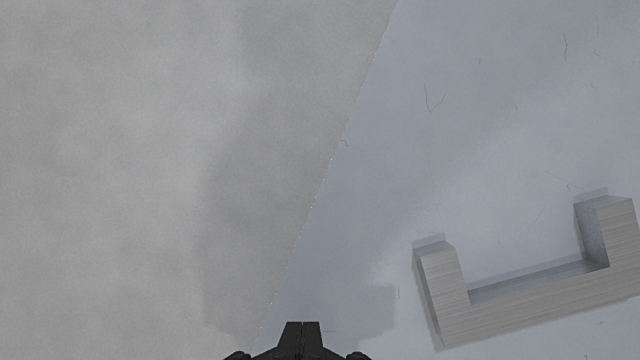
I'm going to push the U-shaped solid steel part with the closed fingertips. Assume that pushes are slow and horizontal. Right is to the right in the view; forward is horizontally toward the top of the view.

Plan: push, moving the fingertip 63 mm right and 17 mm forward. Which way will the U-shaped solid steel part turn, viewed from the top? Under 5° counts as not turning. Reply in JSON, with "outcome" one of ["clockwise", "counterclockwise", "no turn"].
{"outcome": "no turn"}
